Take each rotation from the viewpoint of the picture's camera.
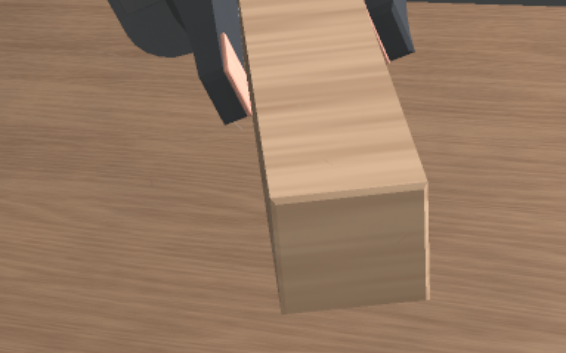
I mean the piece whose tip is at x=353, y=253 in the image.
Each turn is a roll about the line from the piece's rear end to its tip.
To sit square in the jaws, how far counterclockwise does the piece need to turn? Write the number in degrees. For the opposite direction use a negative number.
18
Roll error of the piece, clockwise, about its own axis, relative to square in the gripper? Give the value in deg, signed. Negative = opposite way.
18
